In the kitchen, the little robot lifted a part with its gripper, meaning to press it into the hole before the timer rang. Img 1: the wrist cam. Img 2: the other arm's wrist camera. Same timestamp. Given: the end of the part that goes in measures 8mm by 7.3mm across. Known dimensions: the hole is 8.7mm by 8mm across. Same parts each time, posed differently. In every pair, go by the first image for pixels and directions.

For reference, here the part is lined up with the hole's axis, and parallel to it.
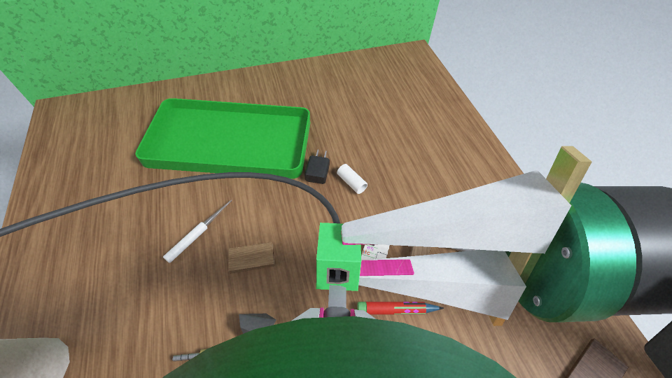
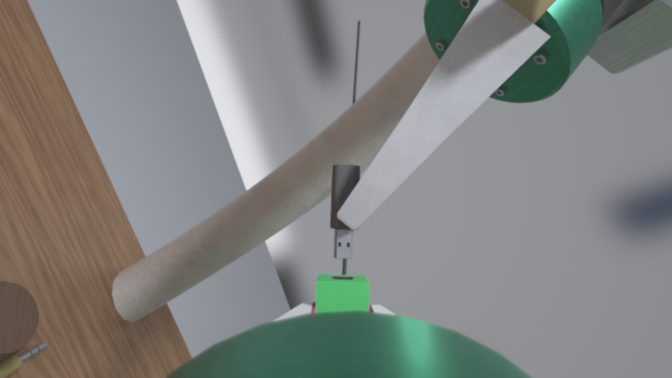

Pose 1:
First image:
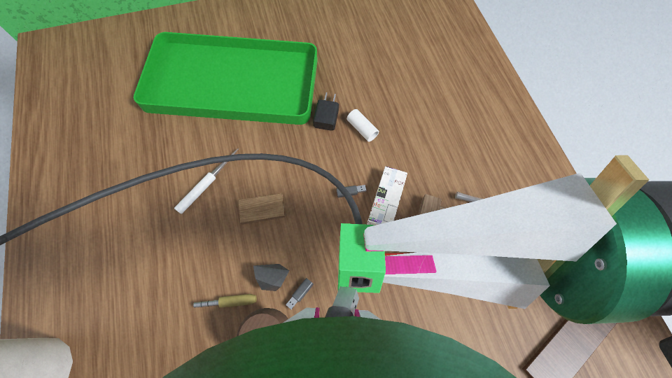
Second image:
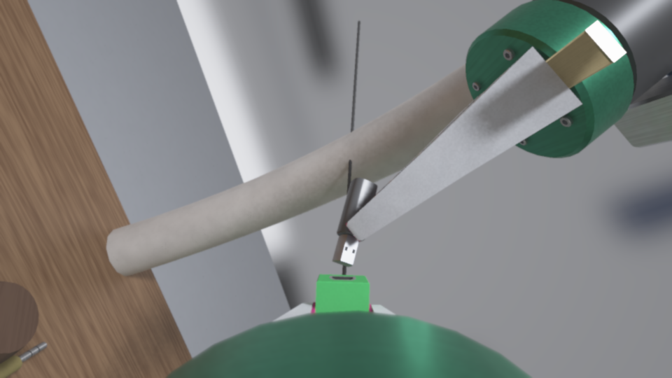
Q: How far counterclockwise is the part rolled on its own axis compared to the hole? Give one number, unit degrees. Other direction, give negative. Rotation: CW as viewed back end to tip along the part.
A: 19
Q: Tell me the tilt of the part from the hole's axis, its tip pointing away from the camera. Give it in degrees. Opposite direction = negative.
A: 15
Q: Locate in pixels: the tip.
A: (350, 293)
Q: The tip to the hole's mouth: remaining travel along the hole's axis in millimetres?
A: 5.3 mm

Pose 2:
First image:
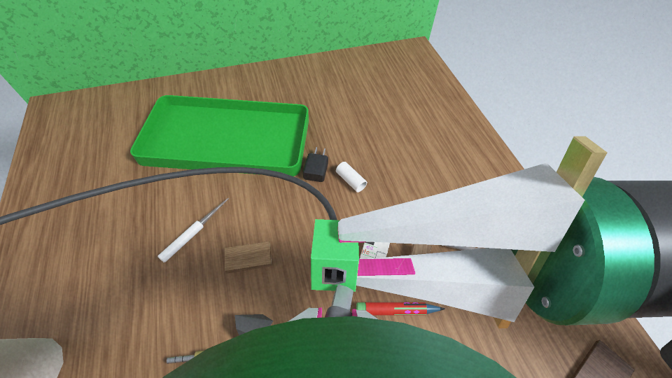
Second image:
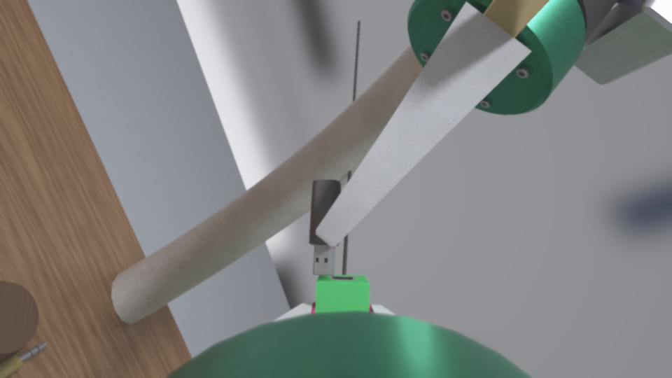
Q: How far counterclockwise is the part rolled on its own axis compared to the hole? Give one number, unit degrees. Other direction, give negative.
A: -11
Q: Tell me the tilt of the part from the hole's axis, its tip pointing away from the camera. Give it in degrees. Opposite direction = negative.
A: 0
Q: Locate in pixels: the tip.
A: (343, 291)
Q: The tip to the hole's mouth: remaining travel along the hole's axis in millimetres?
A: 1.6 mm

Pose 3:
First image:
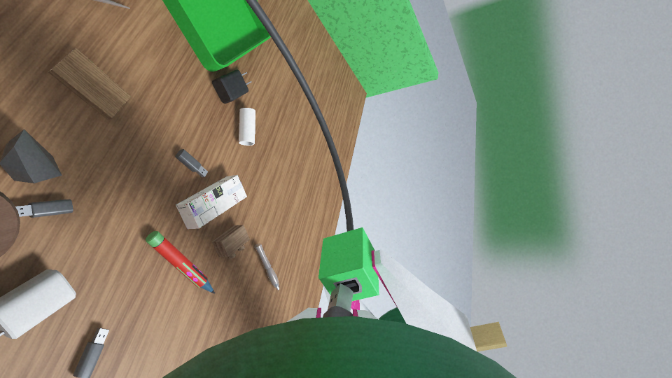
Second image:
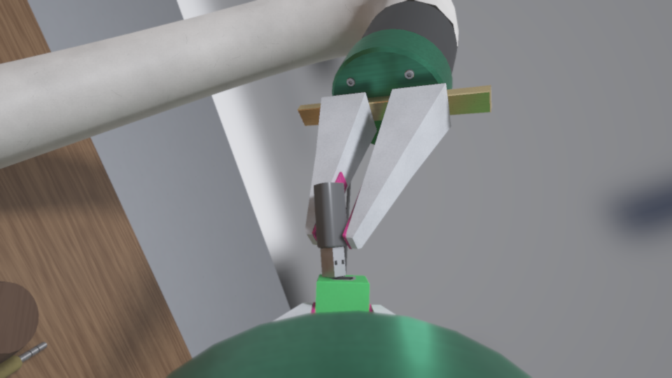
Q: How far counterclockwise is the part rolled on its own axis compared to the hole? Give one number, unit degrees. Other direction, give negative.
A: 36
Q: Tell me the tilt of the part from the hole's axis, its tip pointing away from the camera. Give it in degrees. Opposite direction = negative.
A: -1
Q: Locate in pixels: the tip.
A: (343, 291)
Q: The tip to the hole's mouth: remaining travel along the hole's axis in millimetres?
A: 0.7 mm
